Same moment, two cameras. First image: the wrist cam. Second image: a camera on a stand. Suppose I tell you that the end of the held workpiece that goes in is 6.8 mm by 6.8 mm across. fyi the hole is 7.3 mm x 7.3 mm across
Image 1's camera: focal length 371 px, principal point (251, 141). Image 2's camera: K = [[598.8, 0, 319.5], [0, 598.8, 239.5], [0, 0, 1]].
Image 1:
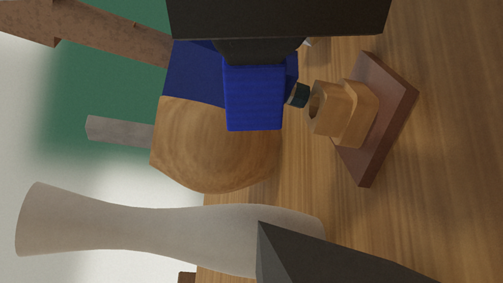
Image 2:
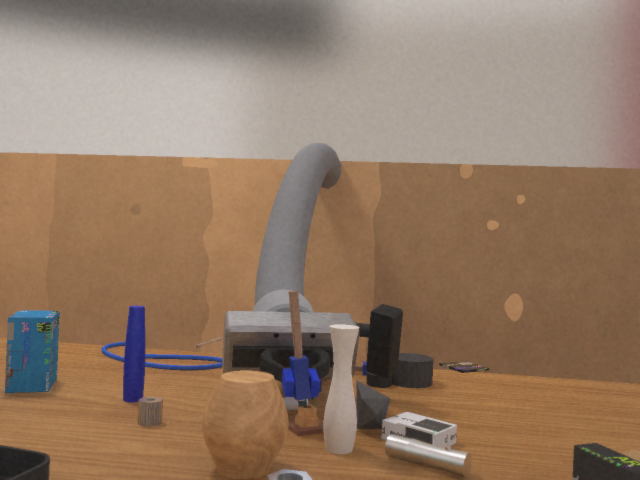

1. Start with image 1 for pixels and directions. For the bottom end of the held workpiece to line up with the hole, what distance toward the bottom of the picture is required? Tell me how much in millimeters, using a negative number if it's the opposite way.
2.0

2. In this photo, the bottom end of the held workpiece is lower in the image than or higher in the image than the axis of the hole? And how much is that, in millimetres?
2.0 mm higher

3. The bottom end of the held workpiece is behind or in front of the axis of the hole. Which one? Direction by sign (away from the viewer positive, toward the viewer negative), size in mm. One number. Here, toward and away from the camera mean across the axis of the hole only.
3.9

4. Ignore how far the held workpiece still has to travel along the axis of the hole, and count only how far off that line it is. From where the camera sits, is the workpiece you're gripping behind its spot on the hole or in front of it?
Behind

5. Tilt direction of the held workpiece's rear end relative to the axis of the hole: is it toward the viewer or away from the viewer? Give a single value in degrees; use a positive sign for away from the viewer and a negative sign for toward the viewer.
3

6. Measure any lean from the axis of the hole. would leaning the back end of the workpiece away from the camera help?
no

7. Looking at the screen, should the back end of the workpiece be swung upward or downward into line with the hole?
downward
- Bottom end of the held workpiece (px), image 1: (305, 97)
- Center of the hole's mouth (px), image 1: (314, 106)
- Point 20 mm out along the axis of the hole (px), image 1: (247, 93)
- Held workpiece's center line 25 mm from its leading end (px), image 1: (225, 71)
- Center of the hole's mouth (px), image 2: (307, 406)
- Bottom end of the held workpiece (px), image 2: (302, 405)
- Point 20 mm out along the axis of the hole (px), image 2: (308, 383)
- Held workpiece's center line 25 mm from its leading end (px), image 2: (300, 375)
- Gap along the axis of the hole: 1.7 mm
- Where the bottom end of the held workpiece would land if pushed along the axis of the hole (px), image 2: (302, 407)
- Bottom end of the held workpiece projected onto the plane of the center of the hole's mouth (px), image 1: (310, 98)

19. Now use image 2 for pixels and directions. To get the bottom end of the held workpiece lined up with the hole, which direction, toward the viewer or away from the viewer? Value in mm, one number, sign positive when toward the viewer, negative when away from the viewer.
-1.7
